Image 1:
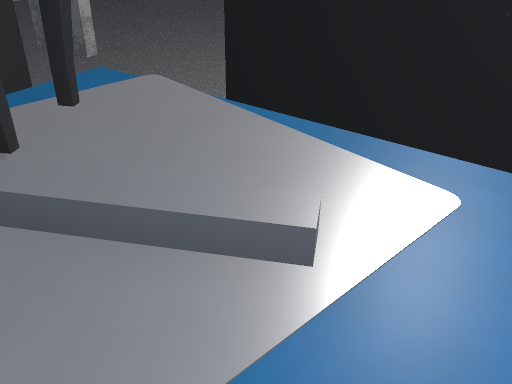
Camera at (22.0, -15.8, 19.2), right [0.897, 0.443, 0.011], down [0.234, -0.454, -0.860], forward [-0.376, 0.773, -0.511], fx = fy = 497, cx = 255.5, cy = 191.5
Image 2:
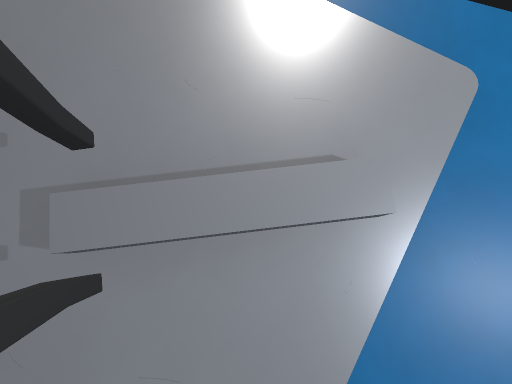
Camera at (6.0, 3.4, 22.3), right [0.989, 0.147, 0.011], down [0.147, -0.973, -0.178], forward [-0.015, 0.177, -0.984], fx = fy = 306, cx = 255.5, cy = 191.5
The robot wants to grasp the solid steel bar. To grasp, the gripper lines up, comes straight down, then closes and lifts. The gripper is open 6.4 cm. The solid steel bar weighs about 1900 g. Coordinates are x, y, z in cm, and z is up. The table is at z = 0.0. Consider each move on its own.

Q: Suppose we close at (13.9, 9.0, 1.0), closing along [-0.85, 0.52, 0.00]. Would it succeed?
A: No.

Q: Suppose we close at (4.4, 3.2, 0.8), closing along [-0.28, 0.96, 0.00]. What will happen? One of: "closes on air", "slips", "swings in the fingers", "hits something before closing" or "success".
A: hits something before closing
